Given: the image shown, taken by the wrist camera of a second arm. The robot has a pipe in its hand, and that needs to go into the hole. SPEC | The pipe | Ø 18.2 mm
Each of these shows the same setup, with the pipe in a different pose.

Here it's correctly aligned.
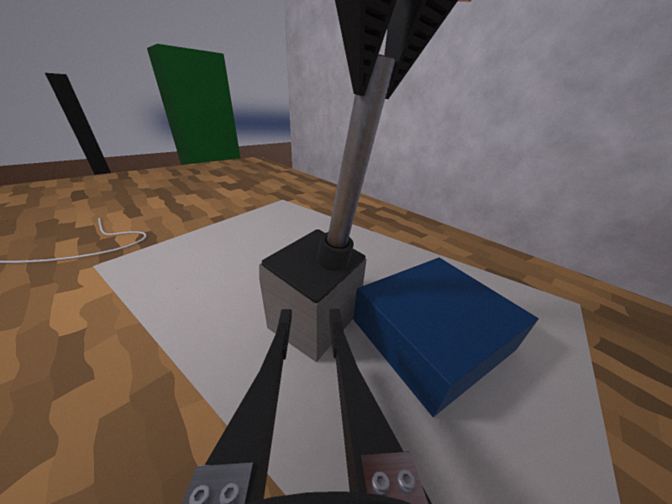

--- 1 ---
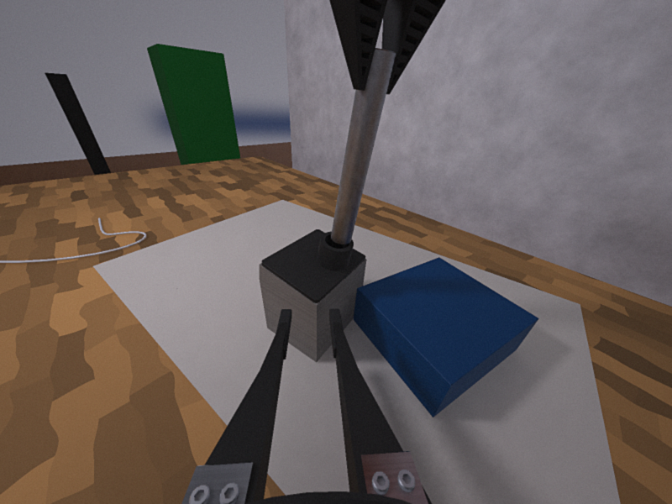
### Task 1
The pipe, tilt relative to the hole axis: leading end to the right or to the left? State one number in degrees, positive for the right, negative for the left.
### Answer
2

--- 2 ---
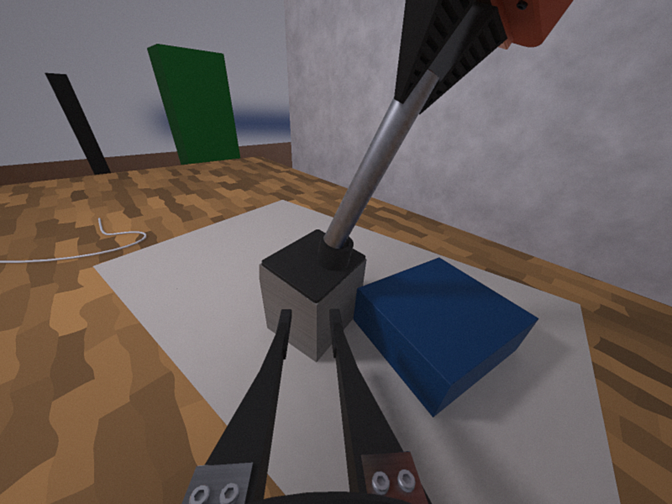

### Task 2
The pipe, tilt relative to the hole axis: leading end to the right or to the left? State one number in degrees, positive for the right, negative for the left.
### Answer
-14

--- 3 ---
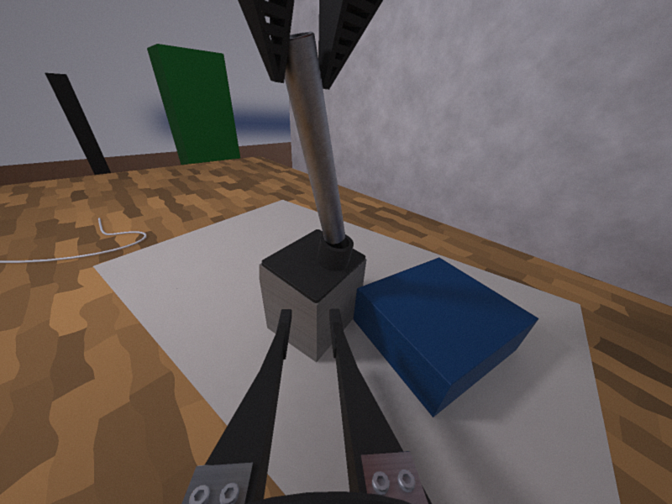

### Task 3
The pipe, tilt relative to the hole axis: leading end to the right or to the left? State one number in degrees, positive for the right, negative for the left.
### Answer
17
